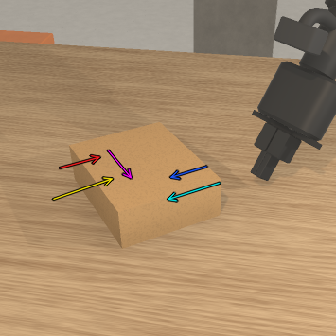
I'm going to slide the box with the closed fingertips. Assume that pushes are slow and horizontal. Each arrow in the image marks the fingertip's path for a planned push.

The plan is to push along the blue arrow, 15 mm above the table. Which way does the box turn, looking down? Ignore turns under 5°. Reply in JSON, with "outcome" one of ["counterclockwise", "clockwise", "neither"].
{"outcome": "neither"}
